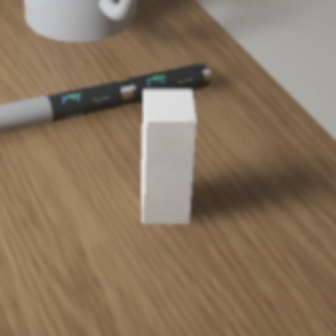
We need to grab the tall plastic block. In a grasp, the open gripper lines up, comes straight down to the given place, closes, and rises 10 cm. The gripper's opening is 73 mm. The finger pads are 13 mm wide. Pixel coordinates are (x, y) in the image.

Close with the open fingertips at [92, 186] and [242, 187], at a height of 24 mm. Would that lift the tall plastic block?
Yes.
